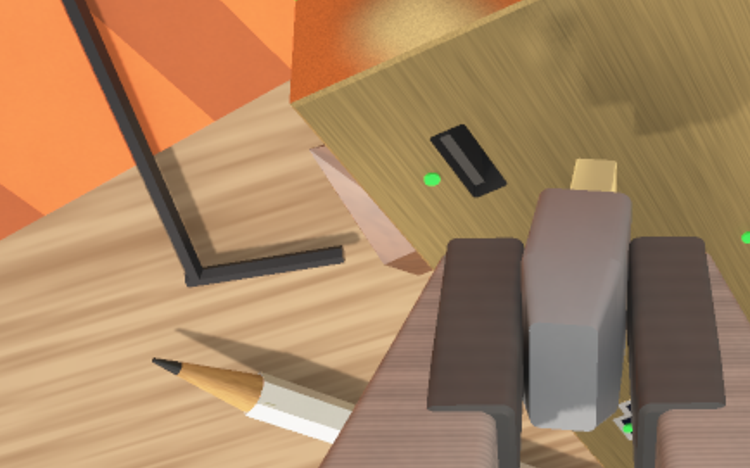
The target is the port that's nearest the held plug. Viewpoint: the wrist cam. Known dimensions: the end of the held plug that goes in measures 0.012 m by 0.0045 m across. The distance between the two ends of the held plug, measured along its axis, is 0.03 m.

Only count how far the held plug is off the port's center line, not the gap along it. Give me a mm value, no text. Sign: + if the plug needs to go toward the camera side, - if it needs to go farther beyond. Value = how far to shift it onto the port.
-4.7

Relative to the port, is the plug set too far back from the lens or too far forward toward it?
Too far forward toward the lens, 4.7 mm.

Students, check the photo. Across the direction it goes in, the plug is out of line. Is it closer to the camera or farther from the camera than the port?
Closer

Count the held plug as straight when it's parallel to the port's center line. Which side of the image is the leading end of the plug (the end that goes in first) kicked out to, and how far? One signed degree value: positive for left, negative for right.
-13°

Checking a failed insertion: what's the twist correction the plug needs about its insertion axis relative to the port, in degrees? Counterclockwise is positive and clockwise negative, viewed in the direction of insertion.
25°

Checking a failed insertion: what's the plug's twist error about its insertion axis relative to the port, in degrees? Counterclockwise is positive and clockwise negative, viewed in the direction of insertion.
-25°

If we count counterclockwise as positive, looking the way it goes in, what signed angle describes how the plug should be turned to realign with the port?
25°

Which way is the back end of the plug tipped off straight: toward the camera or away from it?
The back end is tipped toward the camera.

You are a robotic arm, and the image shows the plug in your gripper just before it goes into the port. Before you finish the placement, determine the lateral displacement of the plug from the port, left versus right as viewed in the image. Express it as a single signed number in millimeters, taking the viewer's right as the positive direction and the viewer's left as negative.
+14.0 mm
